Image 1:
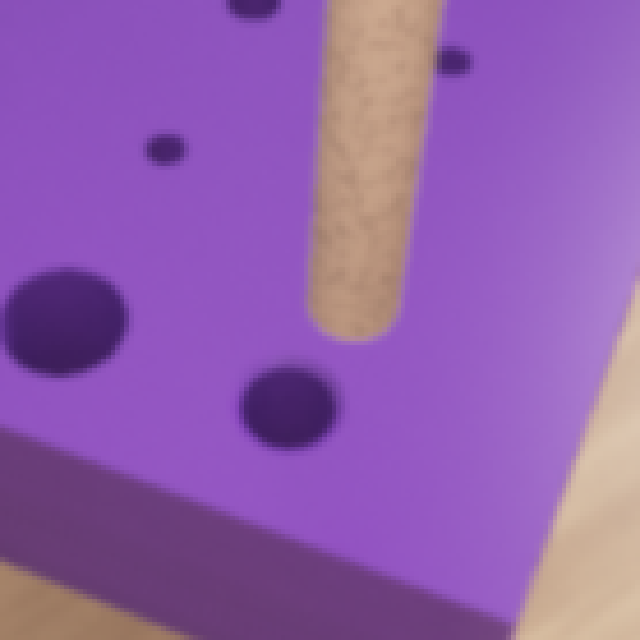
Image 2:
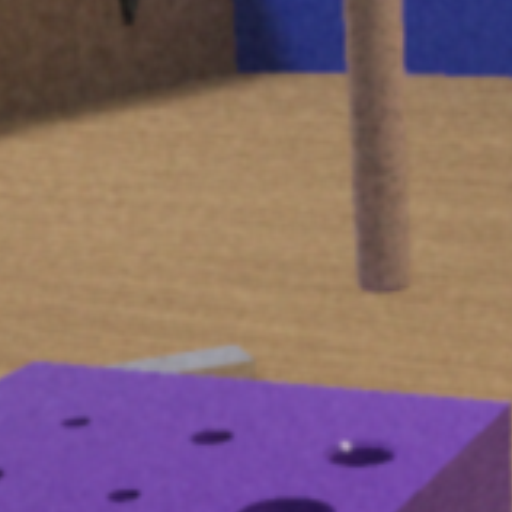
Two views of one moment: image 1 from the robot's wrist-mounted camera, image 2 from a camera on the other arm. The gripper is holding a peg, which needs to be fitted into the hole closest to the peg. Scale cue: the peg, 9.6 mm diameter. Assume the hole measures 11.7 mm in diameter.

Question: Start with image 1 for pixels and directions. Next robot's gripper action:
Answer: Move the peg 6.6 mm to the left and 4.7 mm away from the viewer. Then guide it straight in.
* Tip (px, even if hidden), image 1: x=352, y=307
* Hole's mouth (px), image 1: x=287, y=403
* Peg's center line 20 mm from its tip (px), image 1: x=365, y=187
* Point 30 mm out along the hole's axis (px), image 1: x=292, y=255
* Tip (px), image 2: x=384, y=287
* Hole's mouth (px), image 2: x=362, y=452
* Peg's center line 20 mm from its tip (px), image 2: x=379, y=172
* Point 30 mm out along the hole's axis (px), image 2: x=353, y=285
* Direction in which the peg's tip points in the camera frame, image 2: [0.03, 0.96, 0.29]
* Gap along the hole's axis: 27.9 mm
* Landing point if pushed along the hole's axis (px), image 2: x=391, y=439
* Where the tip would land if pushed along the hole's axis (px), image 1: x=341, y=441
